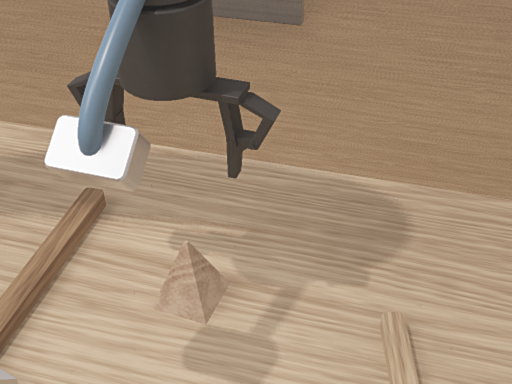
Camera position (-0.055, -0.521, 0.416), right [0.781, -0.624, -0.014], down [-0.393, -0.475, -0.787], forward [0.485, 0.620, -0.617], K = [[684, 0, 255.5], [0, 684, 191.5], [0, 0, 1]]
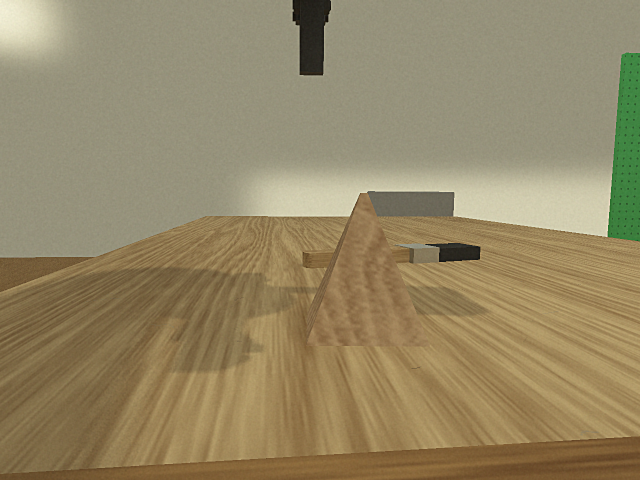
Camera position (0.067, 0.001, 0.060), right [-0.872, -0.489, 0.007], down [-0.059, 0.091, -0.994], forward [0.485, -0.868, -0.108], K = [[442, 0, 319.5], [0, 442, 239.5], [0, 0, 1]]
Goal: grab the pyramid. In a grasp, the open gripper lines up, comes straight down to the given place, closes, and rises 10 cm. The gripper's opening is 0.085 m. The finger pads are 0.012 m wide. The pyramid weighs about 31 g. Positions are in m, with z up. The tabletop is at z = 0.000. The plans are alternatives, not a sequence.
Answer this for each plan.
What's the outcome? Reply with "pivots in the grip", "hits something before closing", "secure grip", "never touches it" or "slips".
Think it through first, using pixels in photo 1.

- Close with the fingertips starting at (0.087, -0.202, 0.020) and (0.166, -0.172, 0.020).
Open fingertips: (145, 332) and (209, 263)
Their height above the table: 0.020 m
Way in: clear.
The fingers overlap it by 0.040 m from their tips.
Width at the pads: 0.033 m
Once gripped, the pads press on it about 20° from head-on.
Weight: about 31 g
Center of mass: (190, 281), 0.004 m horizontally from the middle of where it's gripped
The pads can hold that.
Answer: secure grip

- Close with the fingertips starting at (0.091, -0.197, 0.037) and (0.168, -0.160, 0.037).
Open fingertips: (144, 309) and (200, 239)
Their height above the table: 0.037 m
Way in: clear.
The fingers overlap it by 0.023 m from their tips.
Width at the pads: 0.020 m
Once gripped, the pads press on it about 20° from head-on.
Weight: about 31 g
Center of mass: (190, 281), 0.005 m horizontally from the middle of where it's gripped
The pads can hold that.
Answer: secure grip

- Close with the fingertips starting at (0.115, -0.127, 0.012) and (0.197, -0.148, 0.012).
Open fingertips: (128, 268) and (222, 239)
Their height above the table: 0.012 m
Way in: clear.
Between the pads: nothing. They close 0.007 m to the side of it.
Answer: never touches it

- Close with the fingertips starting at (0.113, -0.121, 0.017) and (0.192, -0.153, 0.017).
Open fingertips: (122, 260) and (220, 240)
Their height above the table: 0.017 m
Way in: clear.
Between the pads: nothing. They close 0.009 m to the side of it.
Answer: never touches it

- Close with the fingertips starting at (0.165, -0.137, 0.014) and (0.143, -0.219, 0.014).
Open fingertips: (184, 247) and (220, 315)
Their height above the table: 0.014 m
Way in: clear.
The fingers overlap it by 0.041 m from their tips.
They meet a corner or a slope.
That's too steep for friction to hold.
Answer: slips
